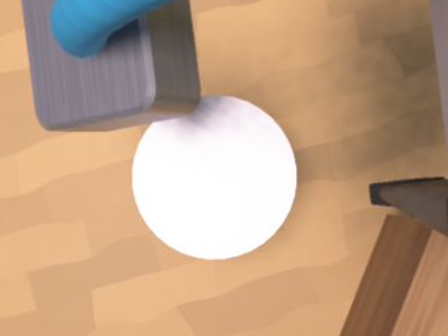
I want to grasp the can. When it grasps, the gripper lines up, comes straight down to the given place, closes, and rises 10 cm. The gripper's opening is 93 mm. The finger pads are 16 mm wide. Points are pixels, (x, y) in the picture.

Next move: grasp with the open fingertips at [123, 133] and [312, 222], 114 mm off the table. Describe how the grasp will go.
The fingers miss it, and close on air.
